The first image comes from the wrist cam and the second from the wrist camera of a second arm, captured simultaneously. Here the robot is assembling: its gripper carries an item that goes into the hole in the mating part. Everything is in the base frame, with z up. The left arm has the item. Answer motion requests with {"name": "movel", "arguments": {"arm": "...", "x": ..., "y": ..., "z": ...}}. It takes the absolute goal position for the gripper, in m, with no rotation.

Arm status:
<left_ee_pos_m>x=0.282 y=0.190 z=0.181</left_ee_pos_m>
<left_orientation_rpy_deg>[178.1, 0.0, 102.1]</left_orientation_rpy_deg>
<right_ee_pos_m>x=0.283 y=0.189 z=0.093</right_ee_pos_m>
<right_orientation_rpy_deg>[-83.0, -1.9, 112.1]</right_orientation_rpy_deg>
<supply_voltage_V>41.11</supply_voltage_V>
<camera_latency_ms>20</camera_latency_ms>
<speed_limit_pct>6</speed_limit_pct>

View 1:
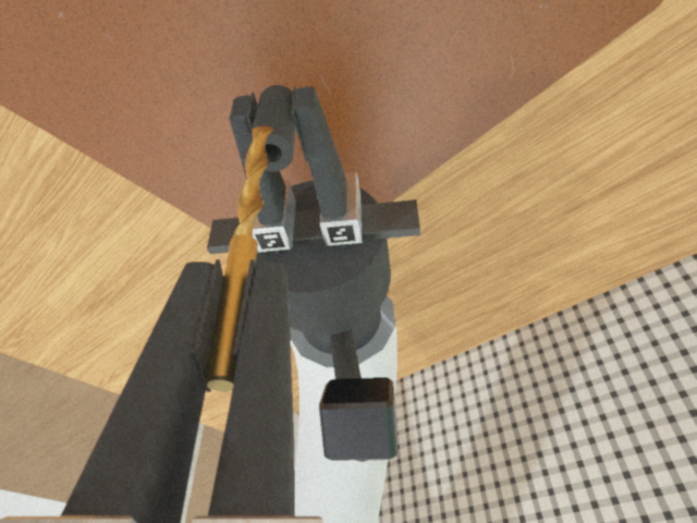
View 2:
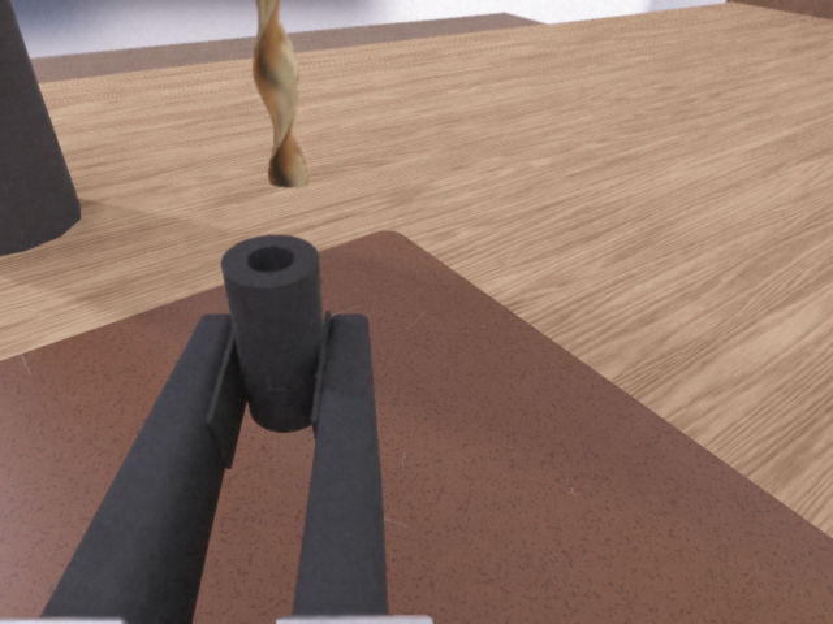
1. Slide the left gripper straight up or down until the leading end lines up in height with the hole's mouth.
{"name": "movel", "arguments": {"arm": "left", "x": 0.282, "y": 0.190, "z": 0.174}}
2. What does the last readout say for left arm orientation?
[178.1, 0.0, 102.1]
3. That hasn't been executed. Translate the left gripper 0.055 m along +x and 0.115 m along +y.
{"name": "movel", "arguments": {"arm": "left", "x": 0.337, "y": 0.305, "z": 0.181}}
